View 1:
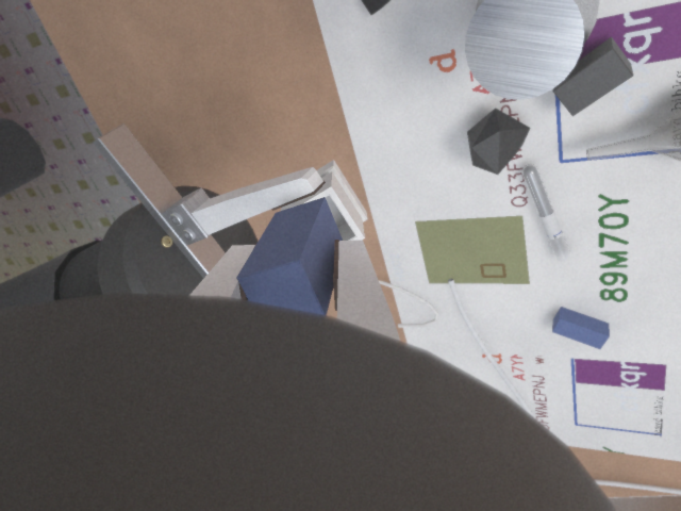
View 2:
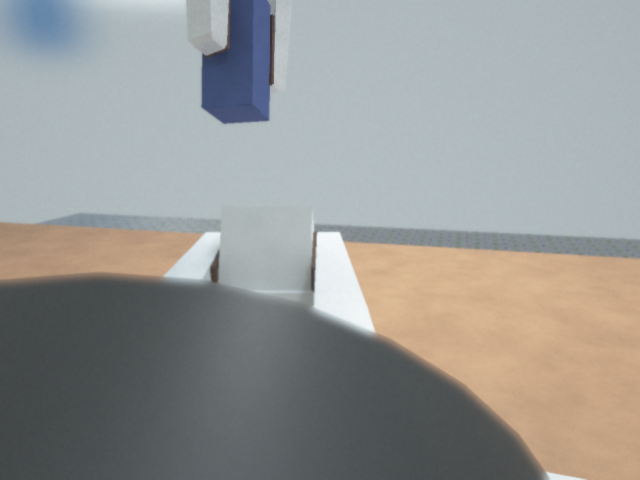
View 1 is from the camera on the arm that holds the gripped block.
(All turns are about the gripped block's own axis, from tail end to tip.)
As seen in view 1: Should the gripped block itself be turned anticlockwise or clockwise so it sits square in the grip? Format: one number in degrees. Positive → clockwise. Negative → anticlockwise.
18
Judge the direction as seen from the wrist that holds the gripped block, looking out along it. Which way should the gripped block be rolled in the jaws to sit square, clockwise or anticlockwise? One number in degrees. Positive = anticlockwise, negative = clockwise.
-18
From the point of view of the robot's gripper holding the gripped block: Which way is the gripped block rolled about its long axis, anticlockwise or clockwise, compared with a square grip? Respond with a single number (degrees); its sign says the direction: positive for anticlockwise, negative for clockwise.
18
